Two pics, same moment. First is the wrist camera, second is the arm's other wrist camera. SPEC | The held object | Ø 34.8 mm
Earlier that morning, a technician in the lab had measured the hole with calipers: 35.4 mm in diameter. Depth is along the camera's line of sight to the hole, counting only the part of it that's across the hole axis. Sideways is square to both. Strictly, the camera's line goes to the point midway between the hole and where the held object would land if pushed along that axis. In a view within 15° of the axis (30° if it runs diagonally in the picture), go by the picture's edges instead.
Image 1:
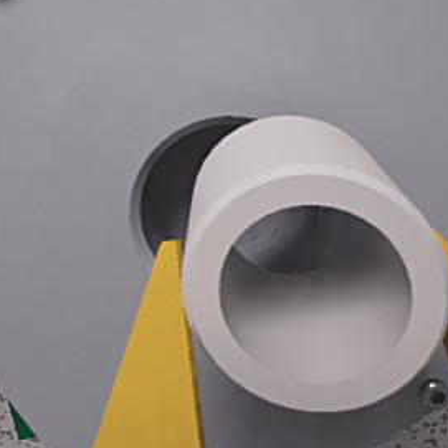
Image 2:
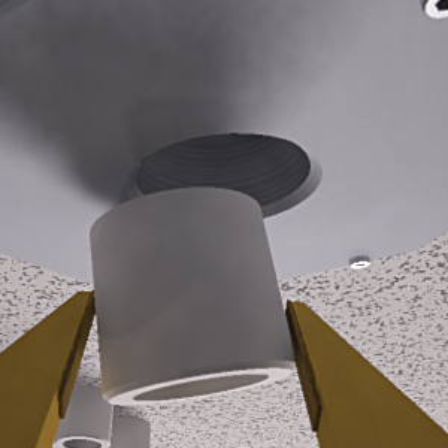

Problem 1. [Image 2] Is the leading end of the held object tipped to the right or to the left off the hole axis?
Left
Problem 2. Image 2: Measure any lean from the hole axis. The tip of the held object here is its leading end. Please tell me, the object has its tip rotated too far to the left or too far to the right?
Too far to the left.
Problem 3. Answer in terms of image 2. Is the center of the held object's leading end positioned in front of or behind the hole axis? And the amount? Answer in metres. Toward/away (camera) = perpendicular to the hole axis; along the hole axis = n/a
Behind, 0.003 m
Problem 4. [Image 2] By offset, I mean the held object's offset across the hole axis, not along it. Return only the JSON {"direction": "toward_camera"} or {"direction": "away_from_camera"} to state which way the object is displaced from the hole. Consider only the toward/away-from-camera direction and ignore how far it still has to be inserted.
{"direction": "away_from_camera"}
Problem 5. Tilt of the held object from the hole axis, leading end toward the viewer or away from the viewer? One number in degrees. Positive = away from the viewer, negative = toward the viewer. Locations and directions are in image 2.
-1
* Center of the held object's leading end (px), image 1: (288, 209)
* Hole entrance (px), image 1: (230, 215)
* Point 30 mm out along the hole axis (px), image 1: (253, 292)
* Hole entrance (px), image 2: (223, 186)
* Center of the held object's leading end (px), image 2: (176, 227)
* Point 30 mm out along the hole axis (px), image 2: (236, 336)
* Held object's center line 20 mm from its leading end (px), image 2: (191, 326)
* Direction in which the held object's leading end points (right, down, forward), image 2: [-0.15, -0.89, 0.43]
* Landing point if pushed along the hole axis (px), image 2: (175, 196)
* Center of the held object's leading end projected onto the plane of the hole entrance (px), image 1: (280, 196)
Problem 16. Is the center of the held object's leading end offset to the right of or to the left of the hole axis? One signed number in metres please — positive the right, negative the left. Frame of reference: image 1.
0.010
